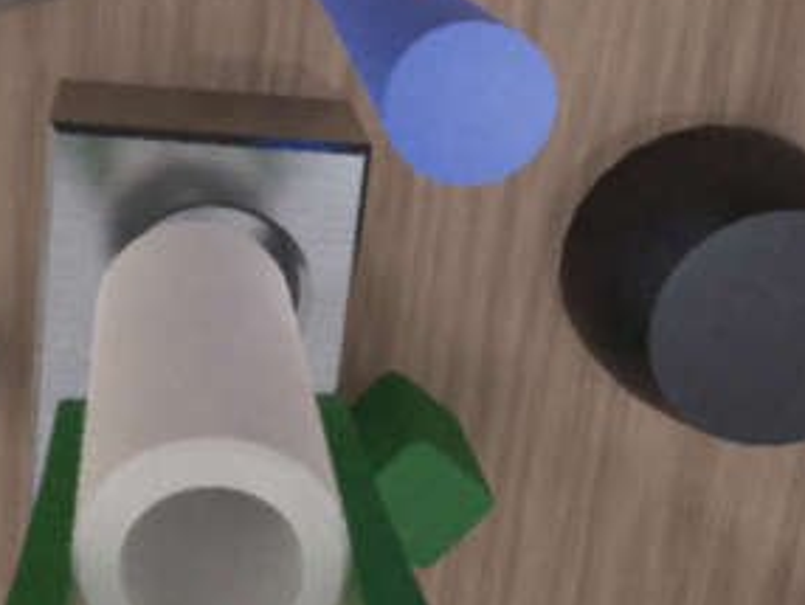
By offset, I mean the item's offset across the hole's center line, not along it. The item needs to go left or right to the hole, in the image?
Right
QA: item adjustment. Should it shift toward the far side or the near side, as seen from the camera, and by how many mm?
Far side, 4.6 mm
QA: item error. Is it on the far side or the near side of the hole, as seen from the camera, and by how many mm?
Near side, 4.6 mm
